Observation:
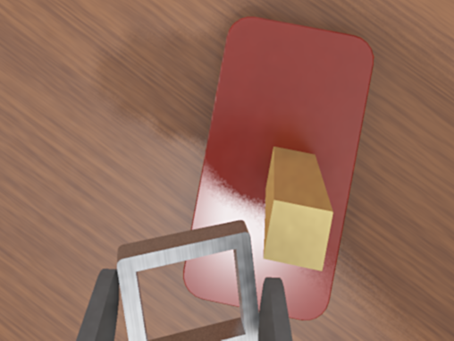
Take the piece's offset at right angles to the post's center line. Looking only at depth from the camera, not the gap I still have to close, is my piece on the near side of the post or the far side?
It's on the far side.

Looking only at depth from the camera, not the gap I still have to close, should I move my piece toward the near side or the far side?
Toward the near side.

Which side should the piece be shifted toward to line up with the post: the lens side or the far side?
the lens side

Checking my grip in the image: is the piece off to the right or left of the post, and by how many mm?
Left, 22.5 mm

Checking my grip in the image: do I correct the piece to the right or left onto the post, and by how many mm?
Right, 22.5 mm

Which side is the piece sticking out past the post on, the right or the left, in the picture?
left

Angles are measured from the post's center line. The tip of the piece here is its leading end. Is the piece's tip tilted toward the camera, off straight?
Yes.

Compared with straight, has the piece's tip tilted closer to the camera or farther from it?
Closer to the camera.

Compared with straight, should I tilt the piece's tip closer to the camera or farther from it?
Farther from the camera.

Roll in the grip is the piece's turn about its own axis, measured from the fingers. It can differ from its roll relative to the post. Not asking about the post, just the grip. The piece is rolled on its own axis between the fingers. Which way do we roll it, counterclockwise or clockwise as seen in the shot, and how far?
Clockwise, 11°

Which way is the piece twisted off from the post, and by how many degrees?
Counterclockwise, 17°

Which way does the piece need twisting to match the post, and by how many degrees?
Clockwise, 17°

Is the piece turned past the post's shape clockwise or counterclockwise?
counterclockwise

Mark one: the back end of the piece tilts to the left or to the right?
right

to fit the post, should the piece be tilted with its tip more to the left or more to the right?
right
